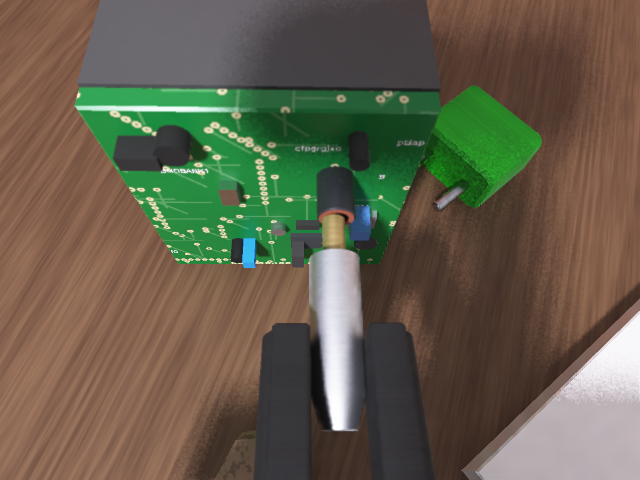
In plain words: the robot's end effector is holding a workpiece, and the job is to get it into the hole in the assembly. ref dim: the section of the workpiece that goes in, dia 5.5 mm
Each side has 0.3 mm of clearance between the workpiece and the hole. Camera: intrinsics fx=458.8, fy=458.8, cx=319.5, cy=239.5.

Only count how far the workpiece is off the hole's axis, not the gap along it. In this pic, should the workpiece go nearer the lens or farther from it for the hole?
Farther

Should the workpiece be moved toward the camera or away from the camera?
away from the camera

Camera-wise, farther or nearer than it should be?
Nearer

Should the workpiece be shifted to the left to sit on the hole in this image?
No
